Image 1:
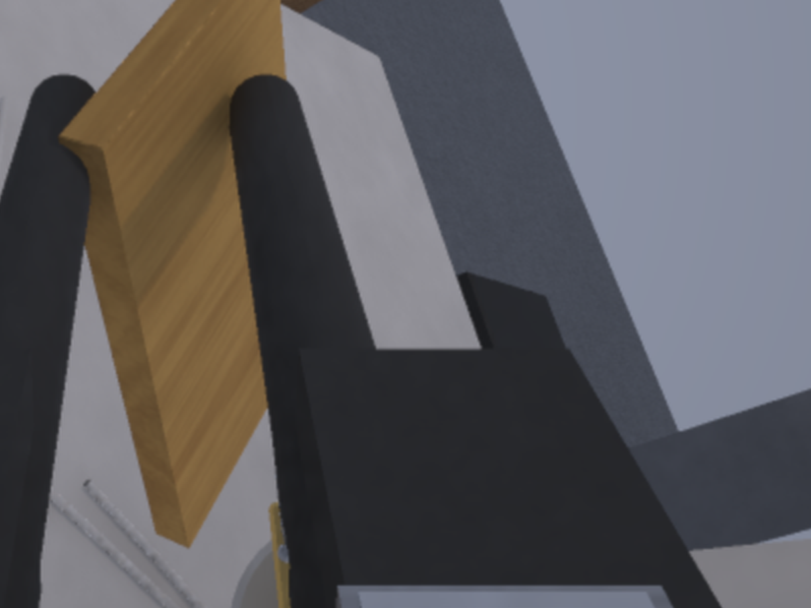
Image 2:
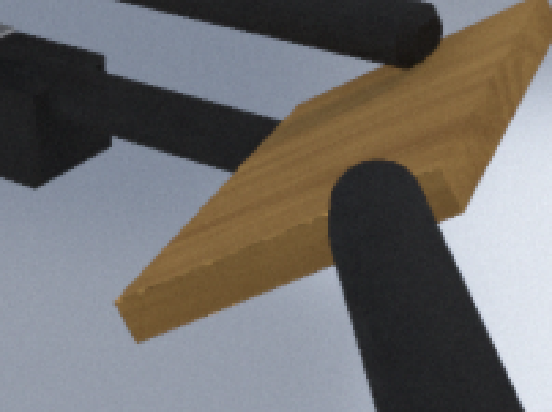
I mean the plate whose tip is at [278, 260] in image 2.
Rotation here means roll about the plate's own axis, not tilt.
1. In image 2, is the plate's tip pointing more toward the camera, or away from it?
toward
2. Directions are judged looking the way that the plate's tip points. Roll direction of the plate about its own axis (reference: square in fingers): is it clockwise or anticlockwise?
clockwise
